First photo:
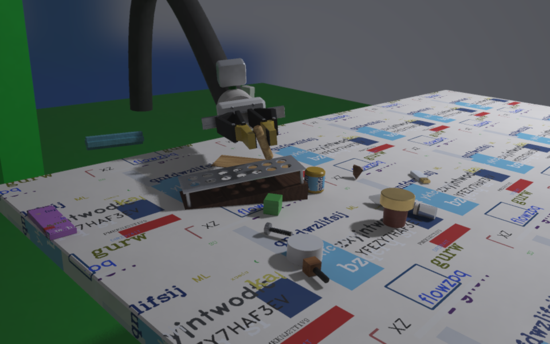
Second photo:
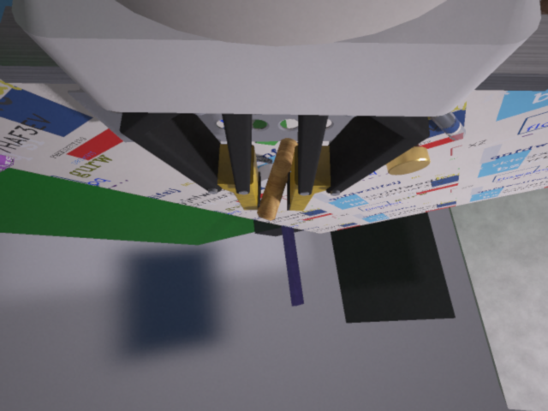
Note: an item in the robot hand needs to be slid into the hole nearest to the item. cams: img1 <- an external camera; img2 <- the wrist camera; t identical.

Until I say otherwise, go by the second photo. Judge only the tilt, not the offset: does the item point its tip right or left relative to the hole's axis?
Right
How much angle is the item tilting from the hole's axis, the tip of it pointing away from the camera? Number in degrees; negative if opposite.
-8.2
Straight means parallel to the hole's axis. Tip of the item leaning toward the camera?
Yes
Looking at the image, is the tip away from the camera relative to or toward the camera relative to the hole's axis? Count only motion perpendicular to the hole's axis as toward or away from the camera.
Toward
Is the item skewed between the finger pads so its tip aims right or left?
Right
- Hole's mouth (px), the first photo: (271, 168)
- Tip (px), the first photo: (269, 158)
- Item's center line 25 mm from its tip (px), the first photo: (263, 144)
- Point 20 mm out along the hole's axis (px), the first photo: (270, 155)
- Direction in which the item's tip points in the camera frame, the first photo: [0.32, 0.77, 0.56]
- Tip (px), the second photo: (290, 140)
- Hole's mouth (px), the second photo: (289, 125)
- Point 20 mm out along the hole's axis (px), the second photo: (289, 152)
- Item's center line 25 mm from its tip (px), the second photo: (278, 176)
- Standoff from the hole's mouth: 13.9 mm
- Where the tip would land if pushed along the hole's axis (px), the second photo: (290, 121)
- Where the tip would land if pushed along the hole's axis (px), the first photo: (270, 167)
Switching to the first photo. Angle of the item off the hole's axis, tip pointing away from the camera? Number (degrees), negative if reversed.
12.9
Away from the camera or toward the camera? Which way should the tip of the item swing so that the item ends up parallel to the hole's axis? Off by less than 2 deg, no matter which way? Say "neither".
Toward
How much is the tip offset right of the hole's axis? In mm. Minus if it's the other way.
-0.8
